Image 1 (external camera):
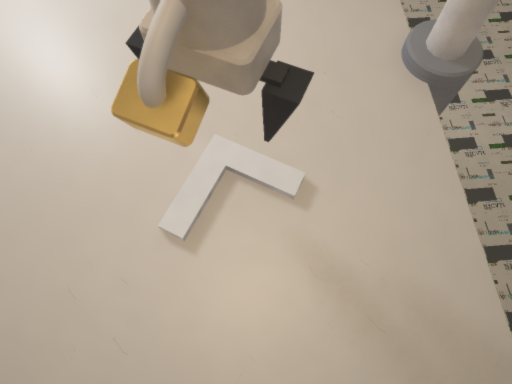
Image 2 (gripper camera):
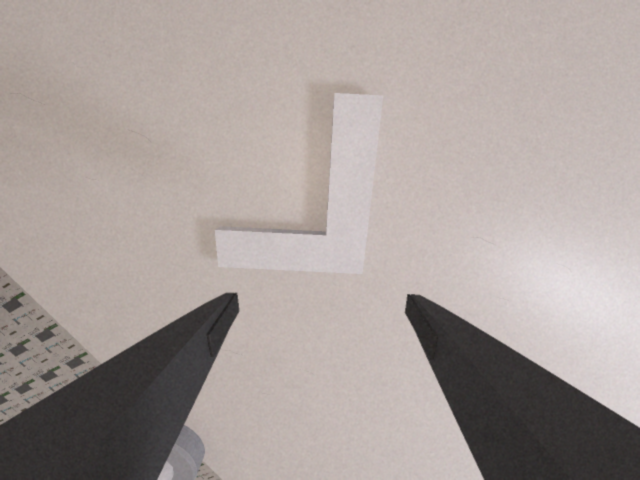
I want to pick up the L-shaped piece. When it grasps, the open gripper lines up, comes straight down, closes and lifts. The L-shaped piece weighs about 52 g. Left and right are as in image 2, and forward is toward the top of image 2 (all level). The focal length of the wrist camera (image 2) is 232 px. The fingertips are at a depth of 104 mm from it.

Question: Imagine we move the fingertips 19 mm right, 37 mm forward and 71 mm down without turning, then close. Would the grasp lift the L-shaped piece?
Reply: Yes.

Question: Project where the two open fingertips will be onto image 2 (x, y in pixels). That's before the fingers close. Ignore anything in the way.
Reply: (295, 196) and (404, 197)

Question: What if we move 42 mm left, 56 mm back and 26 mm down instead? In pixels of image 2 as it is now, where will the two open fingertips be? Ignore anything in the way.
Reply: (196, 355) and (315, 356)

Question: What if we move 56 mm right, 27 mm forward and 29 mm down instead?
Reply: (356, 228) and (499, 229)

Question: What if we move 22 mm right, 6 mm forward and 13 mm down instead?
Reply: (290, 276) and (442, 278)
